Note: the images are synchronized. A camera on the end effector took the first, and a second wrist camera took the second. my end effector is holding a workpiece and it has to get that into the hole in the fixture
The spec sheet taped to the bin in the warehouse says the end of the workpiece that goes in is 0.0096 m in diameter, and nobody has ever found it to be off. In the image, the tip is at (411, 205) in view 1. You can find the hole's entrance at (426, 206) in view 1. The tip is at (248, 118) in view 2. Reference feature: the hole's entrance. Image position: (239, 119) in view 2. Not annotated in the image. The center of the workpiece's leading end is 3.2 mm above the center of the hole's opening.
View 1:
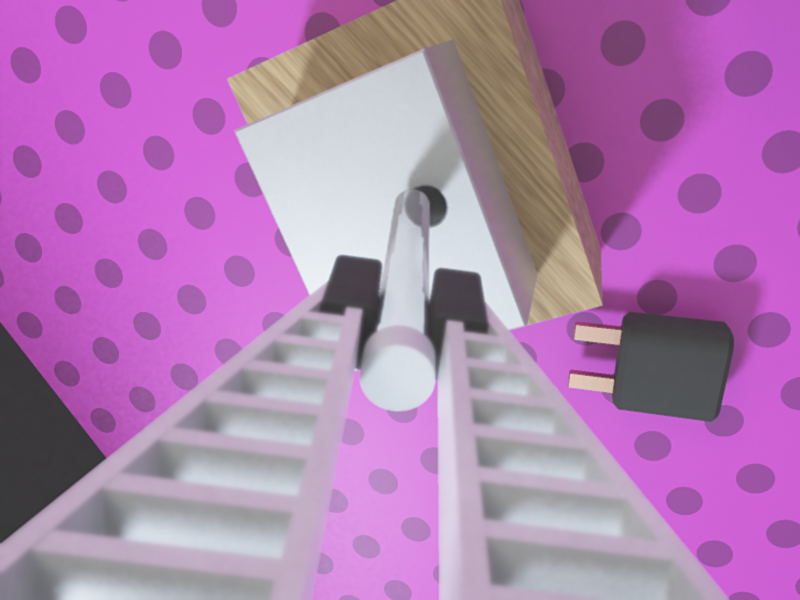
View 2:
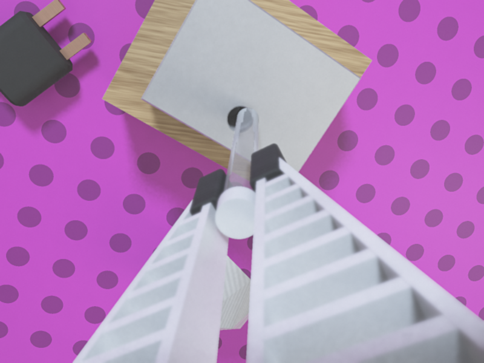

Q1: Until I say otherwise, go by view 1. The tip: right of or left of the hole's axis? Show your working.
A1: Tip at (411, 205), hole at (426, 206)
Gap along the axis ≈ 3.2 mm
Pushed straight in, it lands at (414, 202)
Its miss has a component of 11.5 px left
Scale that way ≈ 3.64 px/mm
Offset = 11.5 / 3.64 = 3.2 mm
So: Left
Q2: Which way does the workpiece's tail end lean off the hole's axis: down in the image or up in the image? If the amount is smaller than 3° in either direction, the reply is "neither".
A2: neither
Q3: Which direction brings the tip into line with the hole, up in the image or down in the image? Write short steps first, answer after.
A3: Tip at (411, 205), hole at (426, 206)
Gap along the axis ≈ 3.2 mm
Pushed straight in, it lands at (414, 202)
Its miss has a component of 3.3 px up in the image
Scale that way ≈ 3.61 px/mm
Offset = 3.3 / 3.61 = 0.9 mm
So: Down
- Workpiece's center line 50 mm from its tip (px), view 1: (405, 278)
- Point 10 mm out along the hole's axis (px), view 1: (417, 216)
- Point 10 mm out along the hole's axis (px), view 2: (243, 123)
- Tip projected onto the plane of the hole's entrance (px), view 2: (246, 116)
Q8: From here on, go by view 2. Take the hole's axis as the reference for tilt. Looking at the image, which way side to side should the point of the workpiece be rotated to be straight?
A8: Left
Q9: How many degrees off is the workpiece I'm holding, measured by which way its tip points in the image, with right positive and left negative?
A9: 10°
